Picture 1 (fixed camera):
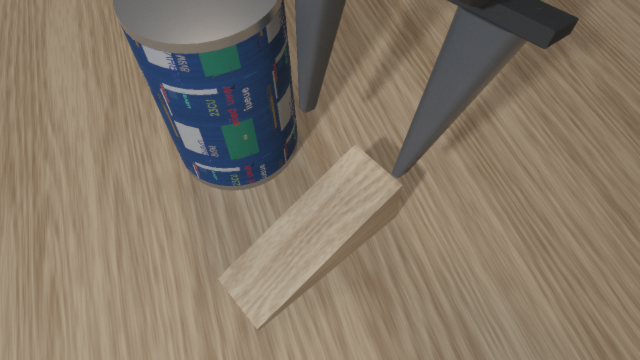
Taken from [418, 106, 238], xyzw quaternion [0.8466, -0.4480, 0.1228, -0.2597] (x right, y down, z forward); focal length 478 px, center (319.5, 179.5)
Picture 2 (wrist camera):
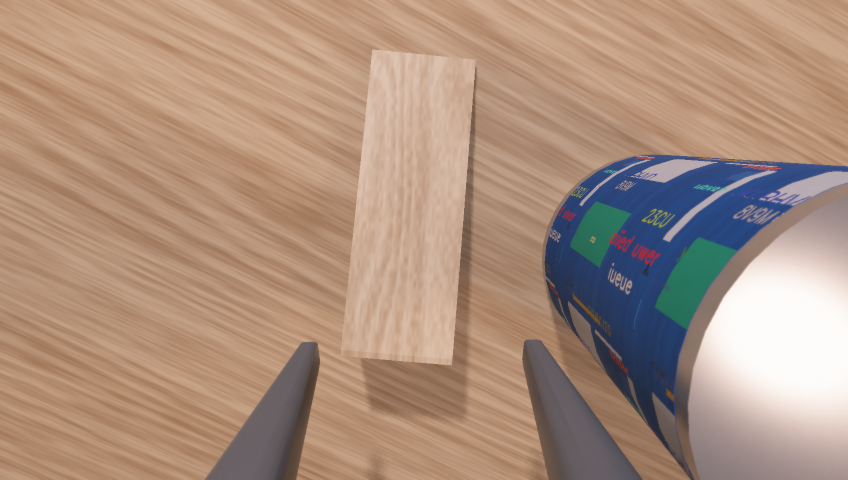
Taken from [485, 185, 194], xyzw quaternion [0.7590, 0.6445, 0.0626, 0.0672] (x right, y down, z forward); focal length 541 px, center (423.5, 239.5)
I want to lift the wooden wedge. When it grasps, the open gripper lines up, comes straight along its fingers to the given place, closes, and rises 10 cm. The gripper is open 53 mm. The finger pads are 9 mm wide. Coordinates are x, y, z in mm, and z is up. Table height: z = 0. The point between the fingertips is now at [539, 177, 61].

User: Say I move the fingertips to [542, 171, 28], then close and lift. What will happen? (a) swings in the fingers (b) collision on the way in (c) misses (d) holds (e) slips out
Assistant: d

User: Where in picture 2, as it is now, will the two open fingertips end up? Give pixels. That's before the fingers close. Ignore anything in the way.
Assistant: [321, 326] and [487, 325]
